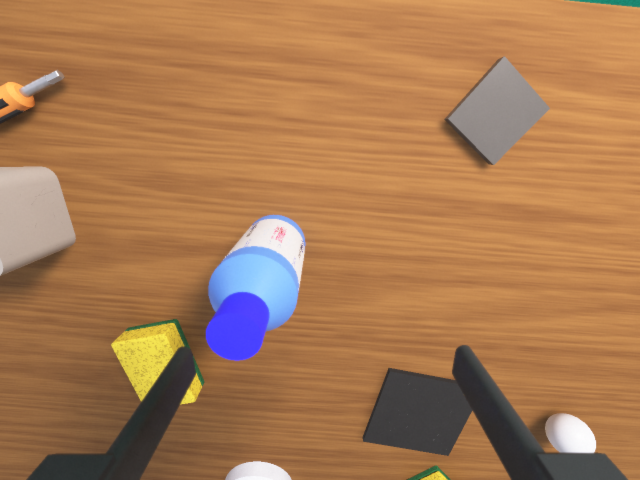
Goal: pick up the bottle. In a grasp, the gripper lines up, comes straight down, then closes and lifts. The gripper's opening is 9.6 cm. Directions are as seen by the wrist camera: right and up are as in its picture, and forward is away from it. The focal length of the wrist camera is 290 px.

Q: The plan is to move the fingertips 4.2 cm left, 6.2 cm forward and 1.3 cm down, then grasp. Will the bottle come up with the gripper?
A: No

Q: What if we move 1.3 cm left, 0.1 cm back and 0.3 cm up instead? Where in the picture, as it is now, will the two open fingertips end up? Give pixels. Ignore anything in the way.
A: [159, 352] and [418, 351]

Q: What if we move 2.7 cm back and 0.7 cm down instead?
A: [153, 425] and [497, 424]

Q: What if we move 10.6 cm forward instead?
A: [256, 301] and [386, 300]

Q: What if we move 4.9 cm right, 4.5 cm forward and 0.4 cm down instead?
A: [325, 333] and [507, 332]
